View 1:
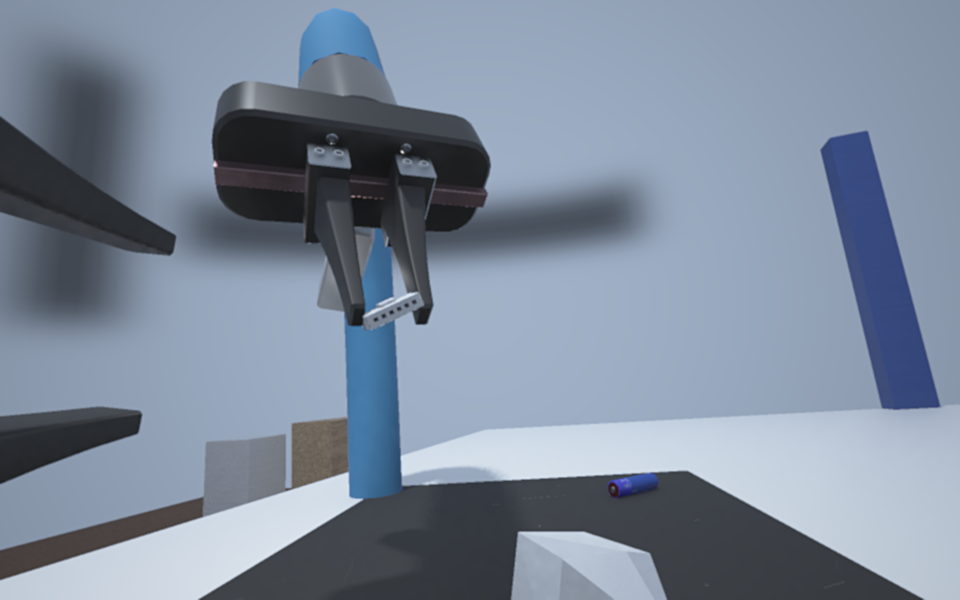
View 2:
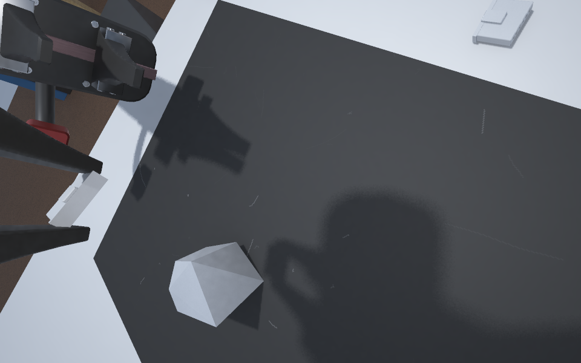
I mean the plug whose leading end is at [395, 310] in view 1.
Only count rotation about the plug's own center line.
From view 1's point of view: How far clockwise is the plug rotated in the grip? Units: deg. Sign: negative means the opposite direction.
-25

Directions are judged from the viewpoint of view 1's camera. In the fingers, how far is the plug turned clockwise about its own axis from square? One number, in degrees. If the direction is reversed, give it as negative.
-25

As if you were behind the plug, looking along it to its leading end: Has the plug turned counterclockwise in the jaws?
No

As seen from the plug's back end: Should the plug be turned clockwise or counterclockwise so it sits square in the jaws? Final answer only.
Counterclockwise
